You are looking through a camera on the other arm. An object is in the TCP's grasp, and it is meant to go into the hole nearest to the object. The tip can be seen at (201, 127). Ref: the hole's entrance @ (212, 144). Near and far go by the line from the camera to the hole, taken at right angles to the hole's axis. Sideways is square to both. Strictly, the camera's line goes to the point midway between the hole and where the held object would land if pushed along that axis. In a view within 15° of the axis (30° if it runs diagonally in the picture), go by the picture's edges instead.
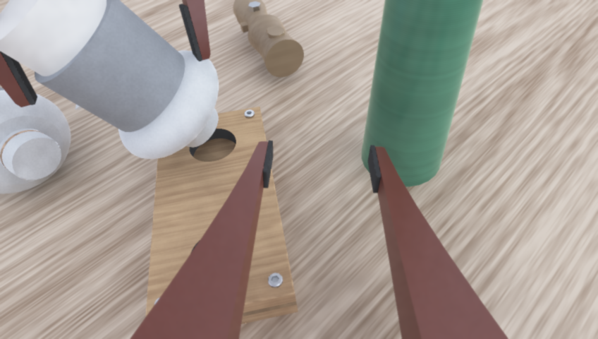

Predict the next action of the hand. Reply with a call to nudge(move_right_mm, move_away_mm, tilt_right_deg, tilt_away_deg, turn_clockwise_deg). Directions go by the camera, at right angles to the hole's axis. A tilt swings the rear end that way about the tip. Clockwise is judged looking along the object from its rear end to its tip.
nudge(2.4, -1.4, 29, -1, 0)
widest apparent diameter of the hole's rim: 48 px
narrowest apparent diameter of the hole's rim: 32 px
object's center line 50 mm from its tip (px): (92, 49)
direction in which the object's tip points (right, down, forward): [0.50, 0.42, 0.76]
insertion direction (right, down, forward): [0.05, 0.65, 0.76]
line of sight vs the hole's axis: 47 deg
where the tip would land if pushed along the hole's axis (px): (206, 144)
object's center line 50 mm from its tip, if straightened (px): (161, 13)
